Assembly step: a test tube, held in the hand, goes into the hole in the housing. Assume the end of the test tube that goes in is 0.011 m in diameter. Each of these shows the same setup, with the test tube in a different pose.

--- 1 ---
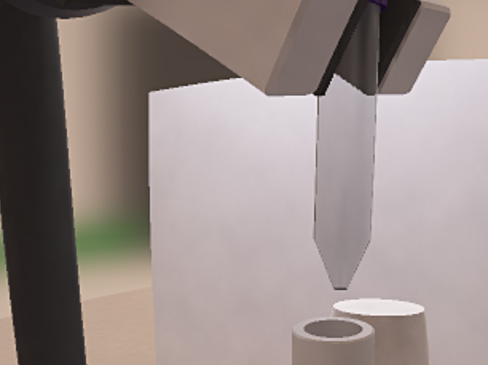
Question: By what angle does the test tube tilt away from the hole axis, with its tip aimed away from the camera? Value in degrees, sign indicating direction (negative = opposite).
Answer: -2.1

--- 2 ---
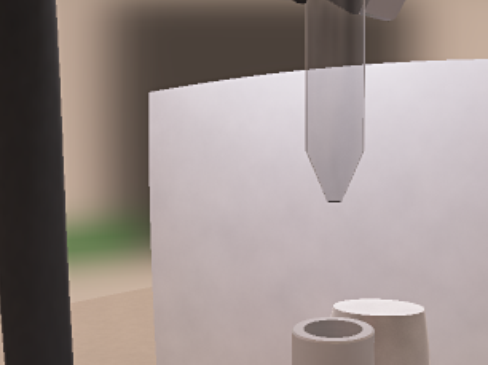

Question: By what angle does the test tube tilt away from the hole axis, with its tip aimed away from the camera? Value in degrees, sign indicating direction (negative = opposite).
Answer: 0.0

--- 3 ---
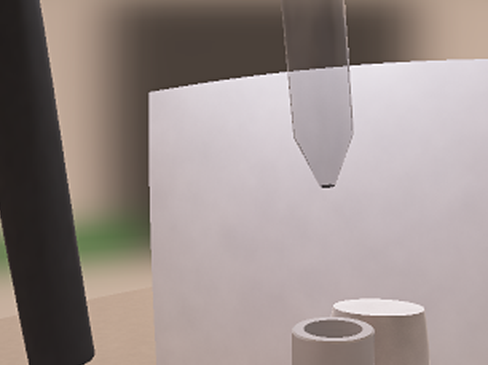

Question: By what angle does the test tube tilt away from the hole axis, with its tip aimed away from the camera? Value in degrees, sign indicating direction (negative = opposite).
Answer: 7.9

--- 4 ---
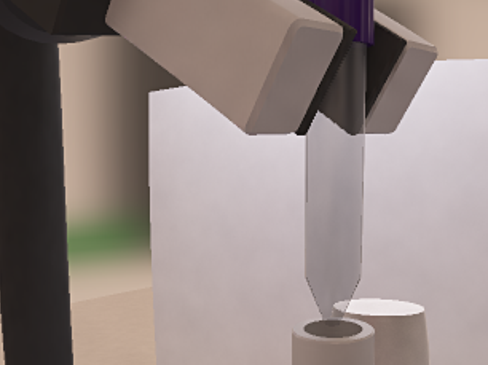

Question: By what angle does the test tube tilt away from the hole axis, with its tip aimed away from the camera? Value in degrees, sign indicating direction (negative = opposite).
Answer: -0.3

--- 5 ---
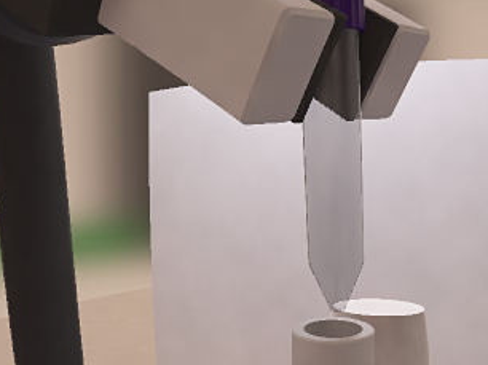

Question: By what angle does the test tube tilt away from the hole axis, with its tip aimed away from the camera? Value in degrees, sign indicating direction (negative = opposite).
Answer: 0.4

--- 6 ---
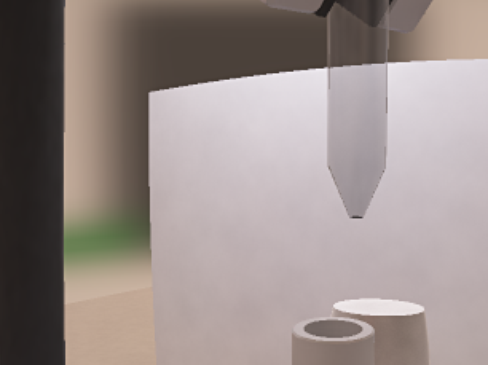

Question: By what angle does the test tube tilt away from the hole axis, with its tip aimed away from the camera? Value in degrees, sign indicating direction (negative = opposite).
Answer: 0.0

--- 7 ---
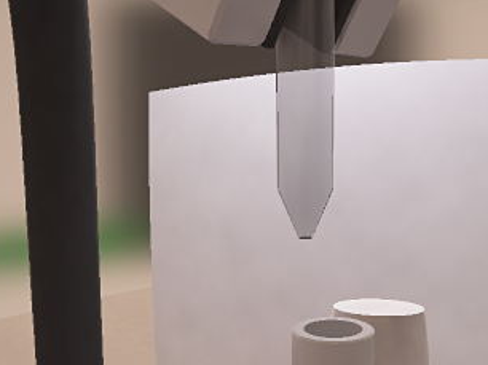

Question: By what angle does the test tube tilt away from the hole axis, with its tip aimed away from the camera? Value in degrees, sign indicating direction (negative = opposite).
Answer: 0.0
